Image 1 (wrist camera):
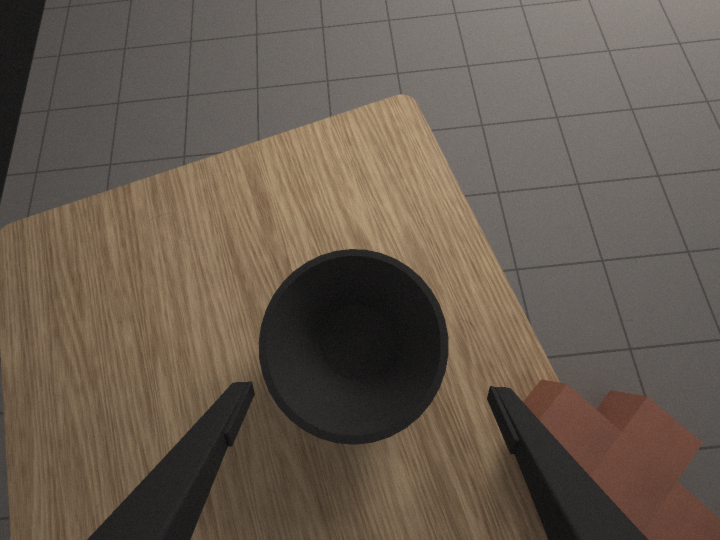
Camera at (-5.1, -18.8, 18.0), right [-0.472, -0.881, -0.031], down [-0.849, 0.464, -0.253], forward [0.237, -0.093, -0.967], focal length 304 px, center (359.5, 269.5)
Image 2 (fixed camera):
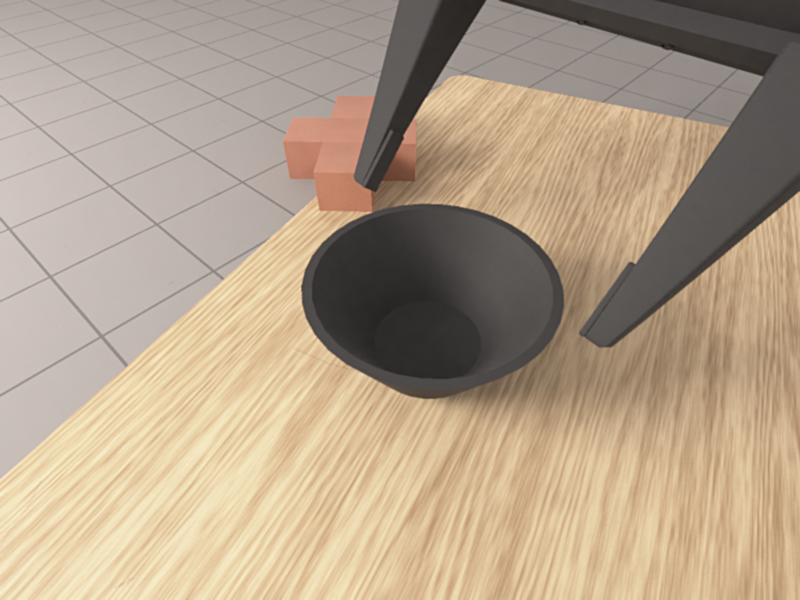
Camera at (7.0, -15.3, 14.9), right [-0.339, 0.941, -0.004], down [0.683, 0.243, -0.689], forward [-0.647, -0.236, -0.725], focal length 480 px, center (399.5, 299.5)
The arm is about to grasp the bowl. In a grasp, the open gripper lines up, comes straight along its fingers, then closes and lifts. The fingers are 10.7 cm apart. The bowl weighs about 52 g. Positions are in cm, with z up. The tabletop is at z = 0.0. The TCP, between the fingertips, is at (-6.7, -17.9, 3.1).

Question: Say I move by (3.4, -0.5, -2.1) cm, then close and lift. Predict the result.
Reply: It's held firmly, and lifts cleanly.
